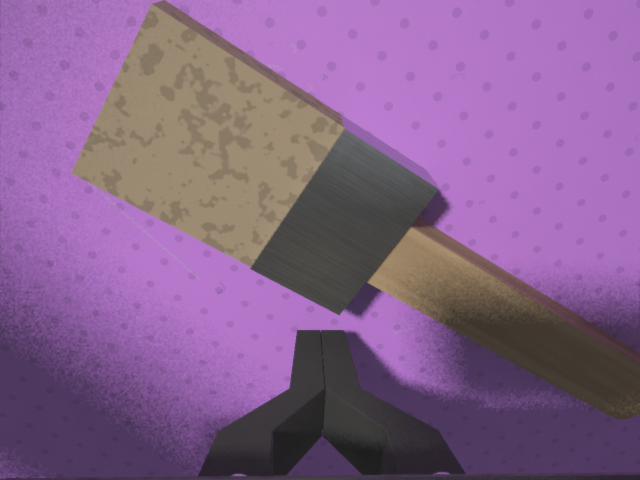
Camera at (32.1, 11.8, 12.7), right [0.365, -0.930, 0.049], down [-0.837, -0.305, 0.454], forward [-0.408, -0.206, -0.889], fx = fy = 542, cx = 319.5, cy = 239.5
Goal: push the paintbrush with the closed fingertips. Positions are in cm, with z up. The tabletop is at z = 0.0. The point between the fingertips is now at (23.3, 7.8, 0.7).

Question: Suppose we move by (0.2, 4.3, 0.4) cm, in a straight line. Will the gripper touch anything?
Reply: No.
